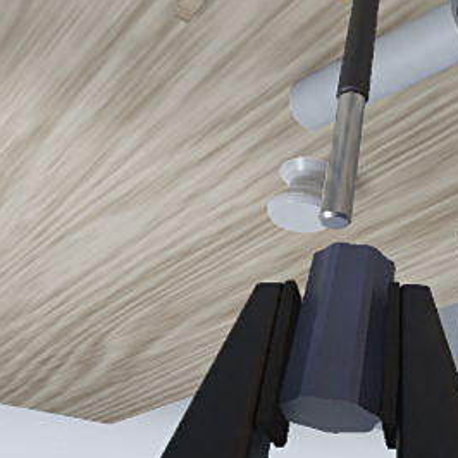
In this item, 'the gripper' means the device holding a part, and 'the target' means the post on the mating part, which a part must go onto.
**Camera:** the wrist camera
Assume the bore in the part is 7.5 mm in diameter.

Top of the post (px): (334, 223)
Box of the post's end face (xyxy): [320, 216, 348, 229]
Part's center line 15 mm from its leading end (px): (338, 356)
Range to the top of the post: 11.8 cm
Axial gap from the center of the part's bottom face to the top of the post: 7.7 mm
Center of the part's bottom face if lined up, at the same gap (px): (328, 263)
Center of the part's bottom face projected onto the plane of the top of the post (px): (358, 222)

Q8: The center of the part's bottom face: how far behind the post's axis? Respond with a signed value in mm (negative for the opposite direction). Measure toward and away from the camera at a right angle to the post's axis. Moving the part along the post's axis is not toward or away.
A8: -1.0

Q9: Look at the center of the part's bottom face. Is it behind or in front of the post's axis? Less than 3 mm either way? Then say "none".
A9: none

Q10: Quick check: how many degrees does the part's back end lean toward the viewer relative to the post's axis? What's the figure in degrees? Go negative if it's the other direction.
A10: 3

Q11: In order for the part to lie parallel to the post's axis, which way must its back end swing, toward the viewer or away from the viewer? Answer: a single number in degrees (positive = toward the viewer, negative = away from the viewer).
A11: -3

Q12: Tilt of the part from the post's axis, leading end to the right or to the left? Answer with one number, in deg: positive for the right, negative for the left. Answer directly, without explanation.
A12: 4

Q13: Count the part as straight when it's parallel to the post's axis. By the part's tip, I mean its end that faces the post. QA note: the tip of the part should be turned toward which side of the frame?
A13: Left
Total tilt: 5°
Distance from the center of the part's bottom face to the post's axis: 5.1 mm
